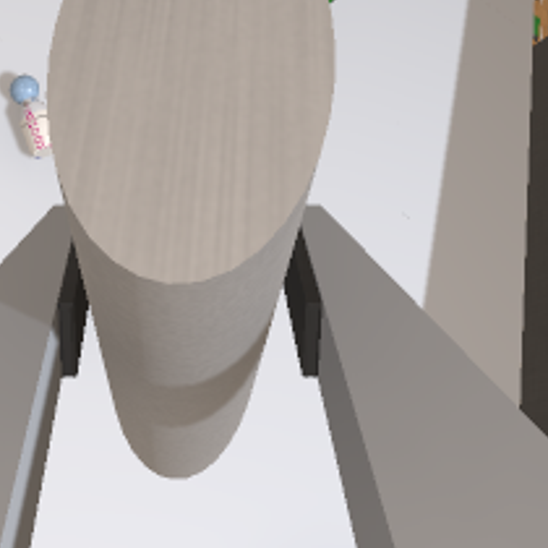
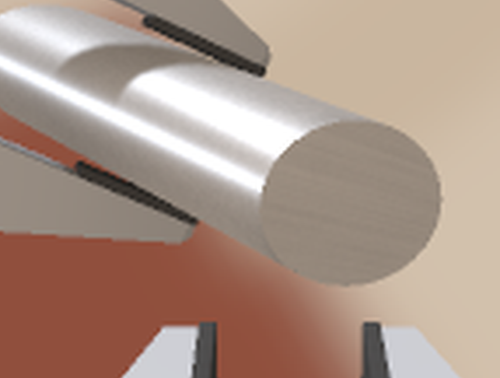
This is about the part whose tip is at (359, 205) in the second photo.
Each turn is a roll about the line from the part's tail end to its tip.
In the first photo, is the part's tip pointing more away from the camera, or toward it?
away
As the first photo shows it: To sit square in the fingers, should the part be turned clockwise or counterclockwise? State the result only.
counterclockwise
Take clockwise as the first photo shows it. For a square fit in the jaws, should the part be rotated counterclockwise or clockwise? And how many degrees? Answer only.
5.4° counterclockwise
